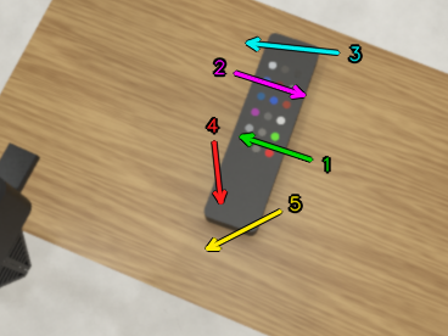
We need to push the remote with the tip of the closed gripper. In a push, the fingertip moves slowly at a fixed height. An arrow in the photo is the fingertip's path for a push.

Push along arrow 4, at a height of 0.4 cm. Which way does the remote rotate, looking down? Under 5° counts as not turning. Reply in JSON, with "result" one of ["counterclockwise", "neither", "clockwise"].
{"result": "counterclockwise"}
